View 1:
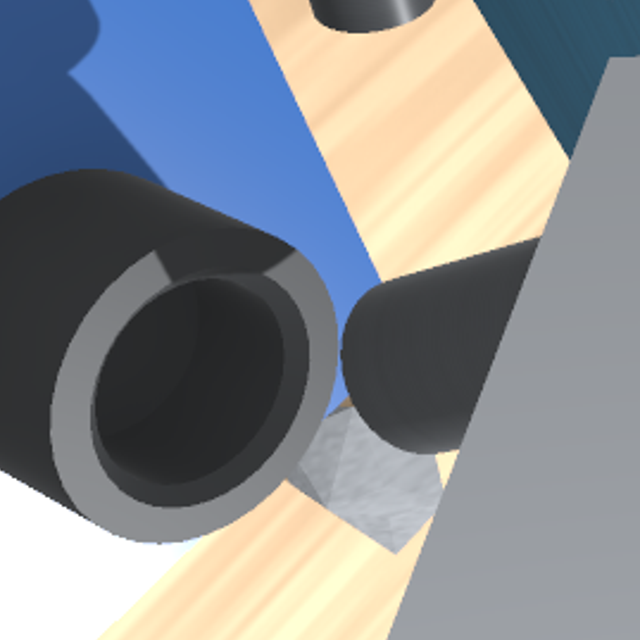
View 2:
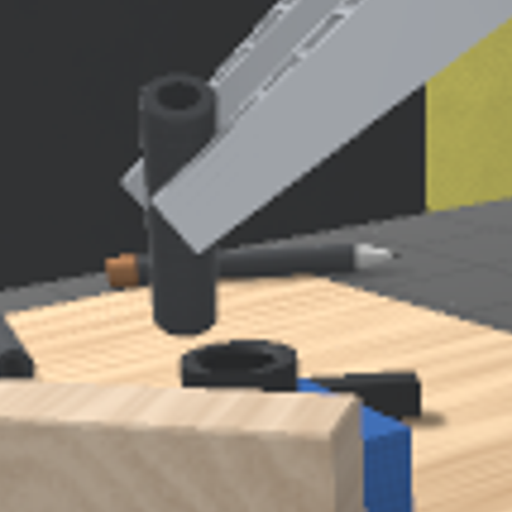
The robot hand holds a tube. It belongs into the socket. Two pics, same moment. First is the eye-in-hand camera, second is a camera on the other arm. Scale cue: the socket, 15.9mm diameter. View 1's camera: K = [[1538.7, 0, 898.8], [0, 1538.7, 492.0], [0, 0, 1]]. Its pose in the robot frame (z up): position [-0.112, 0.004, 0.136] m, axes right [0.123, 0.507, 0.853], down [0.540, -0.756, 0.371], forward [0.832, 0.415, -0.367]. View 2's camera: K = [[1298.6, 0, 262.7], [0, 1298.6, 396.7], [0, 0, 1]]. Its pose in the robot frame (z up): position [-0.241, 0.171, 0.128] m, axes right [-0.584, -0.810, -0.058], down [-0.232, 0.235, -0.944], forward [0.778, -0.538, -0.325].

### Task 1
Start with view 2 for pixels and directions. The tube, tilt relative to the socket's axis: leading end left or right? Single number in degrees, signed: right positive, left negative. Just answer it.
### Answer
-2
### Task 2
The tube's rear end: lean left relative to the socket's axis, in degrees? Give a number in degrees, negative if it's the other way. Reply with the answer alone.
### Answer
-2
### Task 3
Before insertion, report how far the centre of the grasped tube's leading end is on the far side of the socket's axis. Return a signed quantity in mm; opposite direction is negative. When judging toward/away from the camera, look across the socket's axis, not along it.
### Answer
-2.8
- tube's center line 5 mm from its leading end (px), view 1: (462, 356)
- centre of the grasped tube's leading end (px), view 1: (419, 366)
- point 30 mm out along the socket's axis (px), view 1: (524, 548)
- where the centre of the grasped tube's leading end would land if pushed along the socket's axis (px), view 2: (189, 364)
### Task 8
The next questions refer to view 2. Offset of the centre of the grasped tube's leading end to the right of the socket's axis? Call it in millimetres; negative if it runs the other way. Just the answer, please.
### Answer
-9.9
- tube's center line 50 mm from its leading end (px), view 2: (178, 105)
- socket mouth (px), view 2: (238, 356)
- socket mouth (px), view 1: (207, 389)
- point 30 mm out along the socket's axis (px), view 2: (228, 211)
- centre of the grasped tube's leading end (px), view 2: (185, 313)
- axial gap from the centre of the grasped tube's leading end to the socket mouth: 10.7 mm
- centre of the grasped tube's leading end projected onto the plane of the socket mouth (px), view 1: (316, 318)
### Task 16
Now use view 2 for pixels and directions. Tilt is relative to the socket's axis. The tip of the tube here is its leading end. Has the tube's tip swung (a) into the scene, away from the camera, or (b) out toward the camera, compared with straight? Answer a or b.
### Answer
a
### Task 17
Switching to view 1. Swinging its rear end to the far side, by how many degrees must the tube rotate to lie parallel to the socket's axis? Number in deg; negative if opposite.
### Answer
21
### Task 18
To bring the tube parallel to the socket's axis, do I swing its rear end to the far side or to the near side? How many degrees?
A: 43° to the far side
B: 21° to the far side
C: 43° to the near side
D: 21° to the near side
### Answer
B
